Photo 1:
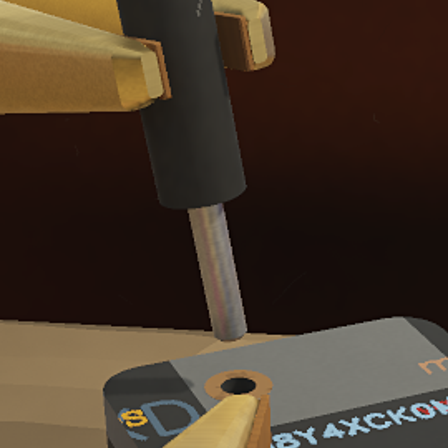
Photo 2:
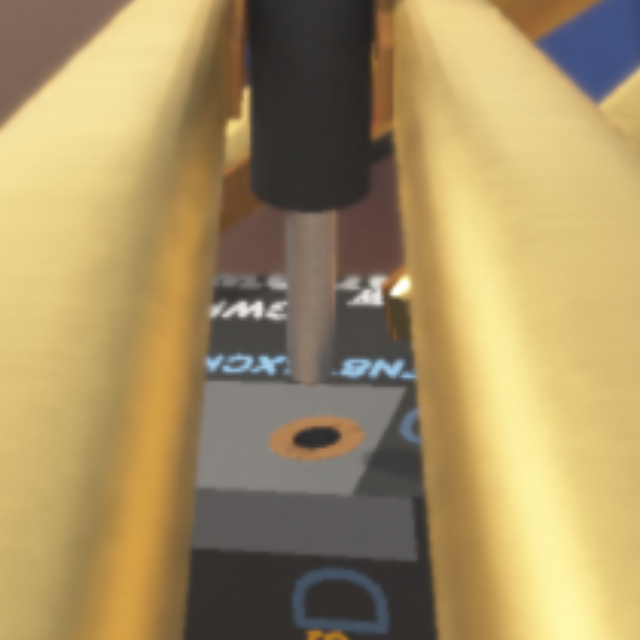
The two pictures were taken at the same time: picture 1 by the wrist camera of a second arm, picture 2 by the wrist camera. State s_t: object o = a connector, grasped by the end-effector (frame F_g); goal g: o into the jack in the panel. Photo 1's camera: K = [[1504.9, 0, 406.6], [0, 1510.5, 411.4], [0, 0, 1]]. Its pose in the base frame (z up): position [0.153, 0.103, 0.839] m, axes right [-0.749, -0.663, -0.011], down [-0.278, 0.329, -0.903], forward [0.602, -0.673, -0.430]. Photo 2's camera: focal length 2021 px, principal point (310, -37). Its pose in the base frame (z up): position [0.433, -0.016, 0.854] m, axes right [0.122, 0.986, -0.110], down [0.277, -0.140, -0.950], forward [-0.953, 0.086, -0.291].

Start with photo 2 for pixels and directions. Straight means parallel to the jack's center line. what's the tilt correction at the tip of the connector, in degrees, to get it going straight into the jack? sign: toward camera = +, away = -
+8°
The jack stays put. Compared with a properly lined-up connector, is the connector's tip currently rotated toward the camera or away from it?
The tip is rotated 8° away from the camera.
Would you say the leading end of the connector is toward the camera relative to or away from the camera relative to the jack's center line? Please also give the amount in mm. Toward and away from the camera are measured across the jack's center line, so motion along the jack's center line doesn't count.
toward, 1 mm
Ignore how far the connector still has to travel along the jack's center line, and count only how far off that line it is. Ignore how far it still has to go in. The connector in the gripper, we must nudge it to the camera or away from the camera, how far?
Away from the camera, 1 mm.
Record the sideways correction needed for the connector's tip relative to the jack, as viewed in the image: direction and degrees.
Right, 5°
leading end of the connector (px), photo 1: (231, 337)
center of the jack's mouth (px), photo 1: (238, 386)
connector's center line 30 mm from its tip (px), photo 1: (181, 89)
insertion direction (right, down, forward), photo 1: [-0.02, 0.87, 0.49]
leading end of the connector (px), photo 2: (310, 376)
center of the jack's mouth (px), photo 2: (316, 438)
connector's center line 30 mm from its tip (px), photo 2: (310, 49)
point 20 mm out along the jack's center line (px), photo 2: (295, 218)
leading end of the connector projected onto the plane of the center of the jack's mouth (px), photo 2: (317, 443)
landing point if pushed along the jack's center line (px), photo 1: (233, 382)
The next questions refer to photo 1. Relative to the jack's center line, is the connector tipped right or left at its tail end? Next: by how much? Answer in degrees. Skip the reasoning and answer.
left, 8°
